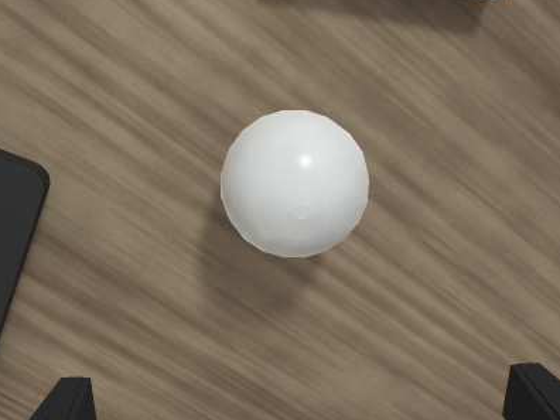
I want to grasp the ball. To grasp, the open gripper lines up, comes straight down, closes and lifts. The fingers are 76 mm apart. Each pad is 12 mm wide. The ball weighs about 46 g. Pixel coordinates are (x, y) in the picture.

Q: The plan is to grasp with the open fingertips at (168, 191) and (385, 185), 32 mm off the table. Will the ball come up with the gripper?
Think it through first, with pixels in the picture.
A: Way in: clear.
The fingers overlap it by 20 mm from their tips.
Width at the pads: 50 mm
Once gripped, the pads press on it about 10° from head-on.
Weight: about 46 g
Center of mass: (293, 183), 1 mm horizontally from the middle of where it's gripped
The pads can hold that.
Answer: Yes.
